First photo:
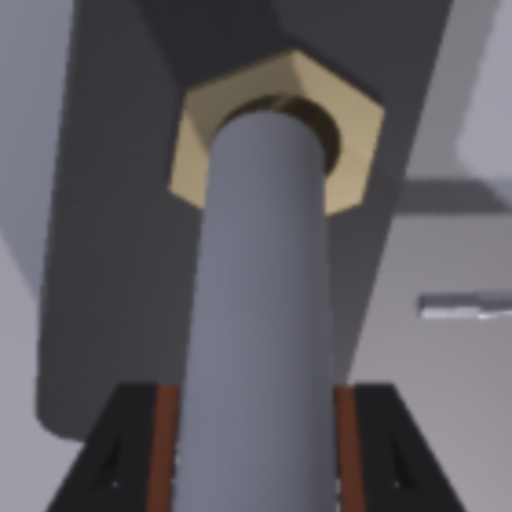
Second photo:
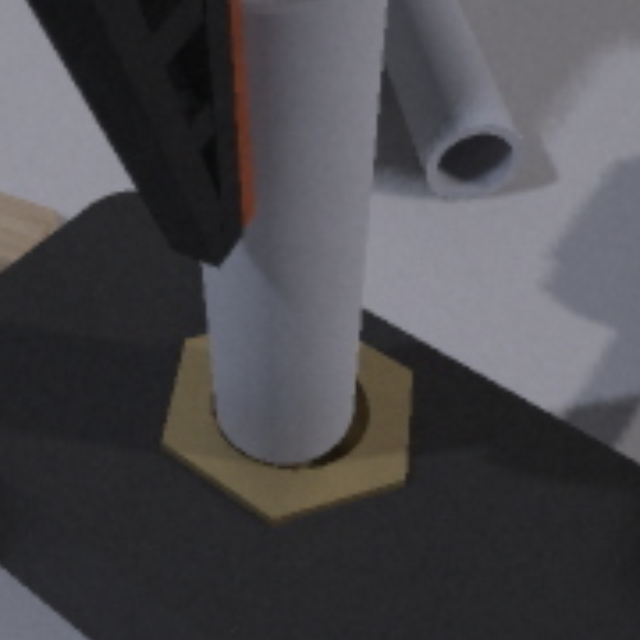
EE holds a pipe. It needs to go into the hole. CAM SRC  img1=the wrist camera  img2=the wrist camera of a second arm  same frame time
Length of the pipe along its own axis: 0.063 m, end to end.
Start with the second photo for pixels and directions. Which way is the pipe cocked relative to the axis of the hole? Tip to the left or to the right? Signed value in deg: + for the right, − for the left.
+4

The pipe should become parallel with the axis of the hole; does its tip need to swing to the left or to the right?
left

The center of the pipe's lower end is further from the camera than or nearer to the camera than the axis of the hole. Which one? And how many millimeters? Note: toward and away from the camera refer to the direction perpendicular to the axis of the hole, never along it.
nearer, 1.5 mm

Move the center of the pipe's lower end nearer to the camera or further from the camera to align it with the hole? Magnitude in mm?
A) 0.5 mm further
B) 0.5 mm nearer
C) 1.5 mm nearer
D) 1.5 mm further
D

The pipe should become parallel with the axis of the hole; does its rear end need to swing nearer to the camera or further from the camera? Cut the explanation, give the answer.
further

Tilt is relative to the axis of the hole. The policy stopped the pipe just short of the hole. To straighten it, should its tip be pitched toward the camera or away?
Its tip should be pitched toward the camera.

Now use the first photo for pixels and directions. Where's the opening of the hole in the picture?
[276, 150]

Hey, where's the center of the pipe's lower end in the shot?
[266, 160]

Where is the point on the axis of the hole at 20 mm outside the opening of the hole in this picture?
[299, 245]

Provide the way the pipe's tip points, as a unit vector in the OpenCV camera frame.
[0.03, -0.47, 0.88]

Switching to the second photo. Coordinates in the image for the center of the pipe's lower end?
[283, 403]

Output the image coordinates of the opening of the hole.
[289, 405]

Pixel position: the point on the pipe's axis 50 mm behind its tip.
[281, 76]

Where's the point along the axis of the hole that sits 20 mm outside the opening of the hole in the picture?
[304, 284]

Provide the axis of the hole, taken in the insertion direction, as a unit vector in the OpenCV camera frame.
[0.04, 0.68, 0.74]

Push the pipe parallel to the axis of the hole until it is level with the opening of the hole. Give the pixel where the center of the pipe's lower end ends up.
[282, 415]

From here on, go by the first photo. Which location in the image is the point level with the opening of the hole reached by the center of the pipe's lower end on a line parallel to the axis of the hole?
[264, 150]
